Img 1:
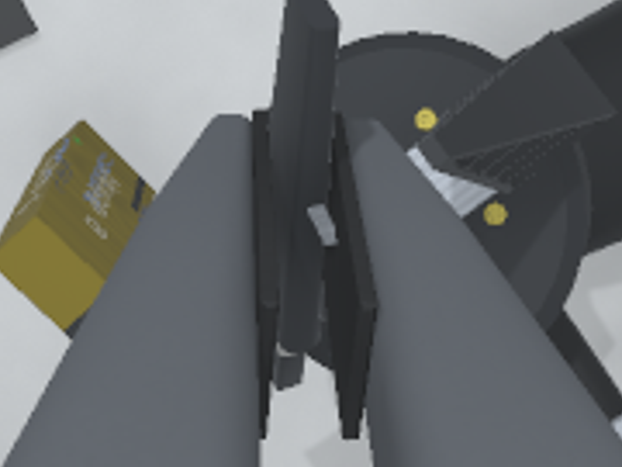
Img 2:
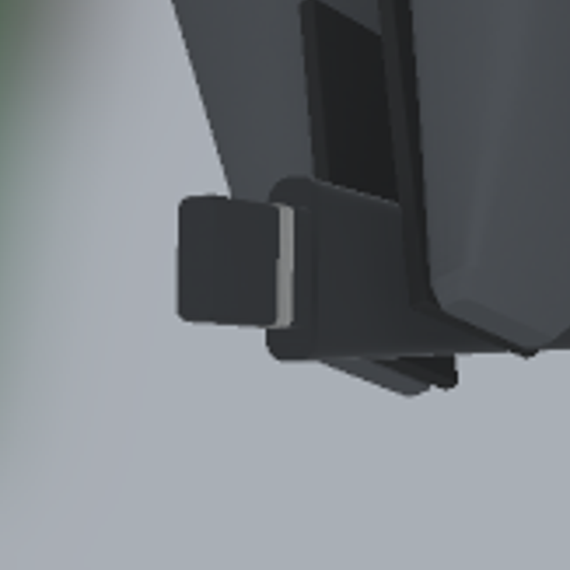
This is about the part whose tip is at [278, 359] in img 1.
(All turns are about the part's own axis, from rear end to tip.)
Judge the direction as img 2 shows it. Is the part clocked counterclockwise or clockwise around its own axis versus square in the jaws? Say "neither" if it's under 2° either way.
clockwise
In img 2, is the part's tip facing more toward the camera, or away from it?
toward
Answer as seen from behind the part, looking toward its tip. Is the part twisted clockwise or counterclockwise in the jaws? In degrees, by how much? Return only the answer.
counterclockwise, 18°
